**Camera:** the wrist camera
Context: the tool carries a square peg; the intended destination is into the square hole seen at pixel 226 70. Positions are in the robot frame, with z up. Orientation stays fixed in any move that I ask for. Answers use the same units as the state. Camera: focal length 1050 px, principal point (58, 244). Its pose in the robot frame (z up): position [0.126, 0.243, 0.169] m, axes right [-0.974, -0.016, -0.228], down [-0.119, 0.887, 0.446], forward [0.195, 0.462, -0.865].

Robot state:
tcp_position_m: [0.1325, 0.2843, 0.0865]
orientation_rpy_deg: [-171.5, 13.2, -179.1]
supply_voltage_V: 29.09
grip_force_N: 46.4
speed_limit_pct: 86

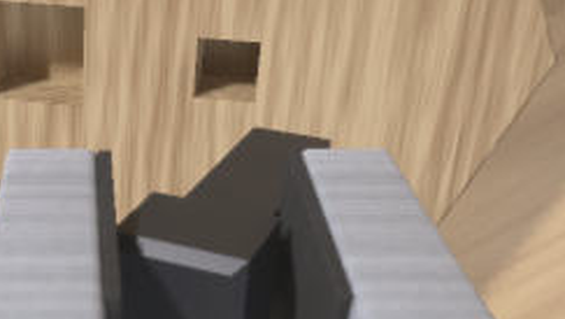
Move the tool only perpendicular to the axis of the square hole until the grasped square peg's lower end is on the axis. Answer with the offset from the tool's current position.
[0.0092, 0.0008, 0.0000]
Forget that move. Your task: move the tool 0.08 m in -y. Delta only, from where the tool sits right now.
[0.0000, -0.0800, 0.0000]
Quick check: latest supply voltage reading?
29.09 V
